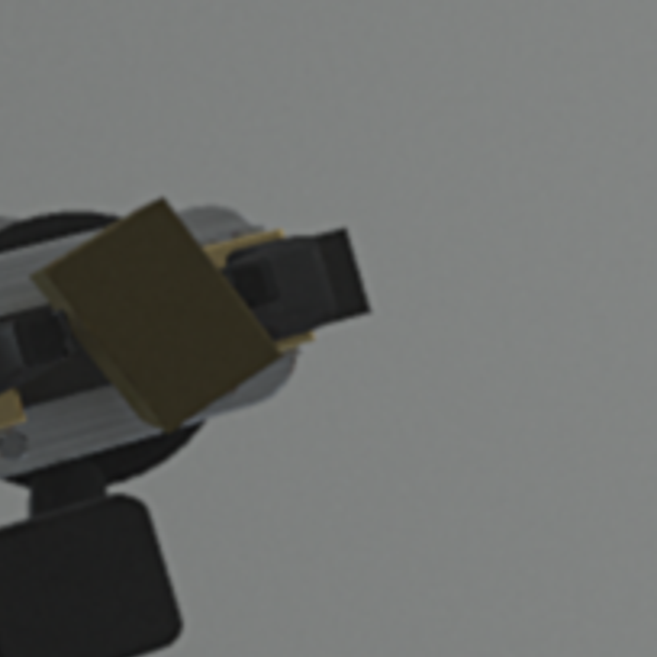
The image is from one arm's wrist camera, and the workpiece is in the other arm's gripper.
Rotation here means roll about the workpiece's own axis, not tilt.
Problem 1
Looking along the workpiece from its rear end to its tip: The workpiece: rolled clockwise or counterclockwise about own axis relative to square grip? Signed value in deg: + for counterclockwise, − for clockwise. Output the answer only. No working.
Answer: -19
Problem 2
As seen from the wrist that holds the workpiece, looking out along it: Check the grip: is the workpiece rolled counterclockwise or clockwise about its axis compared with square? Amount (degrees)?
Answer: clockwise, 19°
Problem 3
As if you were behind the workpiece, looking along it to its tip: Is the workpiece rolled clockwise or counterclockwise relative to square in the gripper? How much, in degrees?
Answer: clockwise, 19°
